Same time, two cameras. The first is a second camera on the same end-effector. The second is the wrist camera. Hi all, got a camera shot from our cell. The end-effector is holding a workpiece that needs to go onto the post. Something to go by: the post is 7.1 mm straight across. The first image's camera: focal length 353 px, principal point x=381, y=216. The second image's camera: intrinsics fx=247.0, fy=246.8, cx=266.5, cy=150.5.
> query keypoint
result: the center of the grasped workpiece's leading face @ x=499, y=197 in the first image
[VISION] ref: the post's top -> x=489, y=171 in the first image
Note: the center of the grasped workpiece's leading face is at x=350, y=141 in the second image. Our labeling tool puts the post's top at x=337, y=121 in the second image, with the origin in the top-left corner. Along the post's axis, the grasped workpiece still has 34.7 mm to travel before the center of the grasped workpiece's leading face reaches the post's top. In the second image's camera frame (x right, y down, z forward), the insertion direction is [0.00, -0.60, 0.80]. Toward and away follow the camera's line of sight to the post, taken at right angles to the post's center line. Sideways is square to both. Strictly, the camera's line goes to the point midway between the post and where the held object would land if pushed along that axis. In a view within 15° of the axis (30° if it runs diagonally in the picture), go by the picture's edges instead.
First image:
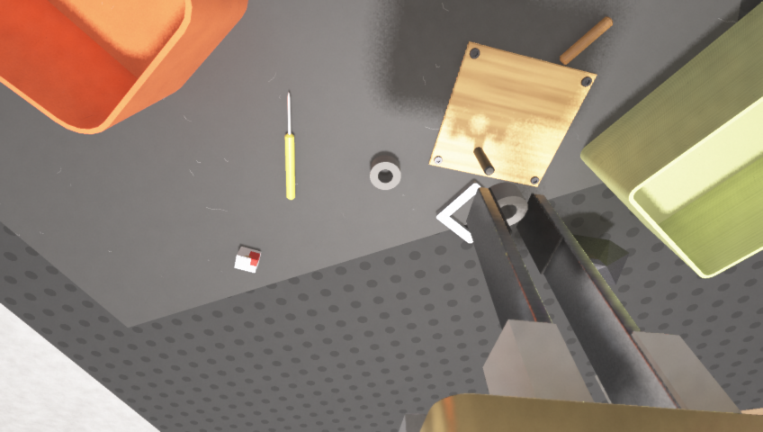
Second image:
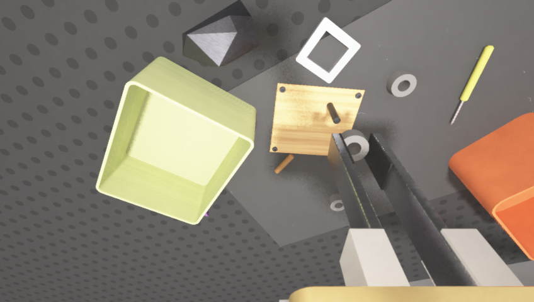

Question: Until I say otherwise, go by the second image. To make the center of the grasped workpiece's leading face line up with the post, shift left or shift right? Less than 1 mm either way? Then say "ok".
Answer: Left
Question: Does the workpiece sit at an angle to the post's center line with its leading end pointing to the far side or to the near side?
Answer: Far side
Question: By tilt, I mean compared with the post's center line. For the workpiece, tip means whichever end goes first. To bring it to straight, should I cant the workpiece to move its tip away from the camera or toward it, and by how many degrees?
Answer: Tip toward the camera, 10°
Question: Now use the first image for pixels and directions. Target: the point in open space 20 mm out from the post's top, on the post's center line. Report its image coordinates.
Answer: x=498, y=186
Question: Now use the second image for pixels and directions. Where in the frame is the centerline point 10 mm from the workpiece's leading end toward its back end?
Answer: x=353, y=147
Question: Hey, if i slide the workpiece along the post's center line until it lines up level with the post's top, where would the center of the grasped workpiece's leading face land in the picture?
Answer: x=340, y=121
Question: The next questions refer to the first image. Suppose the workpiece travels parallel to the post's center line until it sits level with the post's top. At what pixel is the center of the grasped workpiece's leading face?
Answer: x=484, y=171
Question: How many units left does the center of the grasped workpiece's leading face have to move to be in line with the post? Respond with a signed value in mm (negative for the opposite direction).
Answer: -3
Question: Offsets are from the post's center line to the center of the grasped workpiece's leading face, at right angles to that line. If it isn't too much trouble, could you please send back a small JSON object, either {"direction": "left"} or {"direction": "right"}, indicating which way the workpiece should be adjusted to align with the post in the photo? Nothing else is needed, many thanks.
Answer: {"direction": "right"}
